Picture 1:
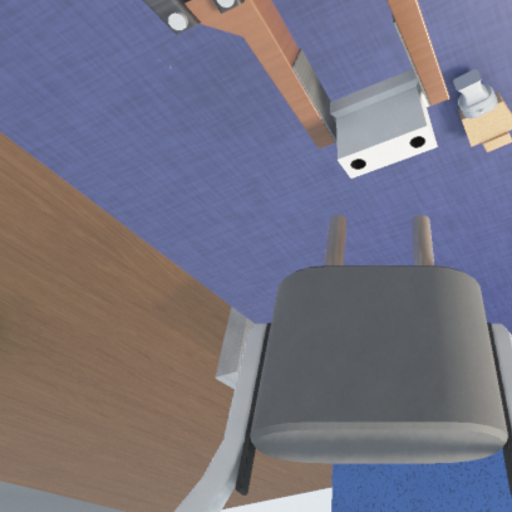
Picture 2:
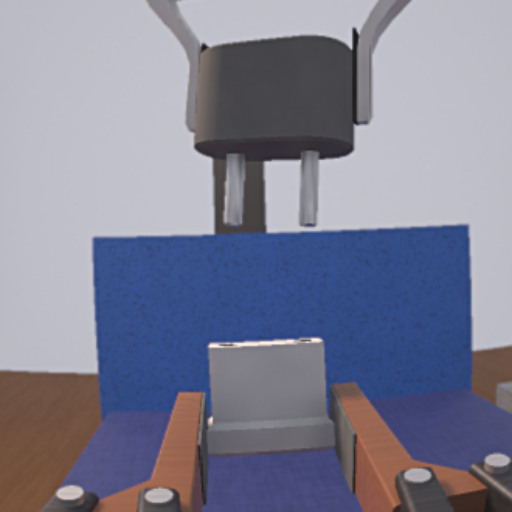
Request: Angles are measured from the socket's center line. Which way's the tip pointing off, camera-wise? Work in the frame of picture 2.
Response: Away from the camera.
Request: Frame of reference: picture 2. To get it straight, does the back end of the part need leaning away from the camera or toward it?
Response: Away from the camera
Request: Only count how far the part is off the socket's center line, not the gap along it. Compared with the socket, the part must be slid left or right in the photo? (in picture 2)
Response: Left
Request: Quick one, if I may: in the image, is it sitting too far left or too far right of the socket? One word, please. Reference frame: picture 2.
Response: right
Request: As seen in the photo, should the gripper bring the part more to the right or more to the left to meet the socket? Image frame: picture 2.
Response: It should bring it more to the left.
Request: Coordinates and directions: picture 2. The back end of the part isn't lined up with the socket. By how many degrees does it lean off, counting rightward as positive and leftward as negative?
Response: +5°
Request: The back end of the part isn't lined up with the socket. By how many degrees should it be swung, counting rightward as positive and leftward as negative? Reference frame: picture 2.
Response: -5°
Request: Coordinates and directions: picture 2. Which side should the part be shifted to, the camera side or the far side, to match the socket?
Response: The far side, 8.9 mm.
